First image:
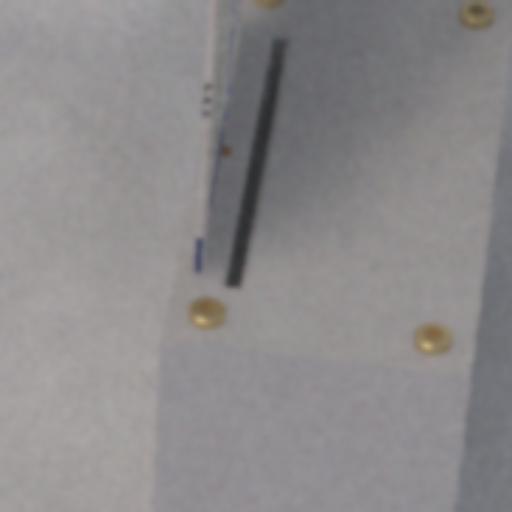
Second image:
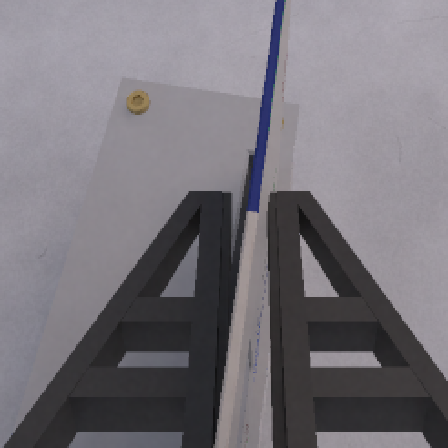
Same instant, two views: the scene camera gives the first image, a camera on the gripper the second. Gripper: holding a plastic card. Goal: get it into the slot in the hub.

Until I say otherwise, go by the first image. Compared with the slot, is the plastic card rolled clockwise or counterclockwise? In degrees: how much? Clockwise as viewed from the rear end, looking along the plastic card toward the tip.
1 deg counterclockwise
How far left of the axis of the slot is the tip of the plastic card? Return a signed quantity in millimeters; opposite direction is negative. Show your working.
Tip at (218, 147), slot at (257, 155)
Gap along the axis ≈ 0.6 mm
Pushed straight in, it lands at (218, 150)
Its miss has a component of 39.6 px left
Scale that way ≈ 7.17 px/mm
Offset = 39.6 / 7.17 = 5.5 mm
Final answer: +5.5
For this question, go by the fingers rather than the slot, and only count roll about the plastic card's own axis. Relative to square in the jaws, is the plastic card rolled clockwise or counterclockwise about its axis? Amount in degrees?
8 deg clockwise
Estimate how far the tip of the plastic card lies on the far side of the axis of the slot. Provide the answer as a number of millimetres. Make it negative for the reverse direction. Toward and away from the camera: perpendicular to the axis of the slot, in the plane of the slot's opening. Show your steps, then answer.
Tip at (218, 147), slot at (257, 155)
Gap along the axis ≈ 0.6 mm
Pushed straight in, it lands at (218, 150)
Its miss has a component of 2.4 px farther from the camera
Scale that way ≈ 4.57 px/mm
Offset = 2.4 / 4.57 = 0.5 mm
Final answer: +0.5
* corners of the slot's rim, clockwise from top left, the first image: (272, 34), (288, 35), (241, 284), (224, 283)
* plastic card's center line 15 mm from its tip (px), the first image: (223, 61)
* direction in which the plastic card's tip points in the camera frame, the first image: [-0.01, 0.67, 0.74]
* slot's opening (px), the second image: (231, 300)
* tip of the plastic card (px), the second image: (260, 305)
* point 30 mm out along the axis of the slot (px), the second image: (224, 265)
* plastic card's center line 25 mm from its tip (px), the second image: (261, 278)
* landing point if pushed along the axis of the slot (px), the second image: (260, 305)
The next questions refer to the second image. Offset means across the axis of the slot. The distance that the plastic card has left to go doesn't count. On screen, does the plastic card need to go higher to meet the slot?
Yes
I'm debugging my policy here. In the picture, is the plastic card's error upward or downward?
Downward
